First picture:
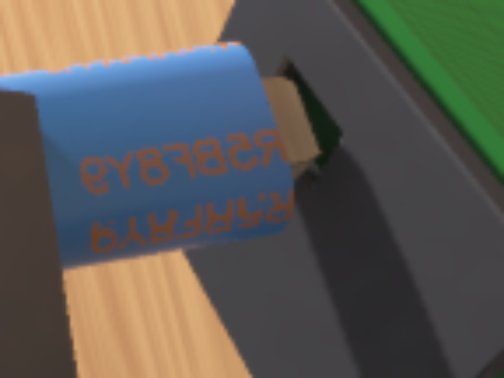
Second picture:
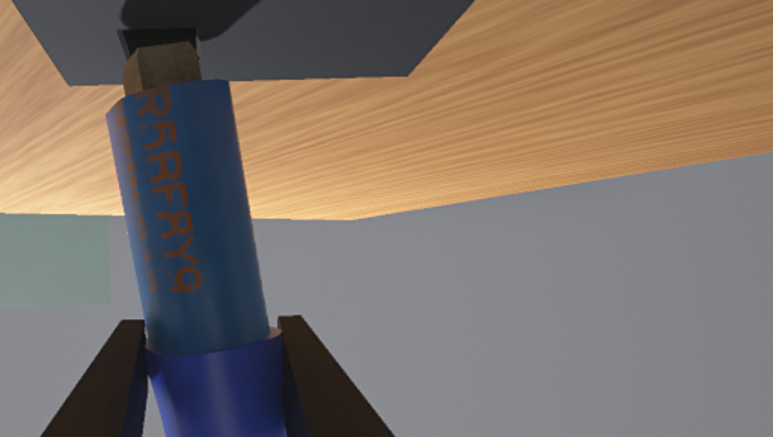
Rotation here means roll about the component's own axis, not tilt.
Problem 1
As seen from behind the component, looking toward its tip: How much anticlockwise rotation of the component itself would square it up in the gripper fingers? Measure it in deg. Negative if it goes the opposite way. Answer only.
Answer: +16
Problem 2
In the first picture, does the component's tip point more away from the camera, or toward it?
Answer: Away
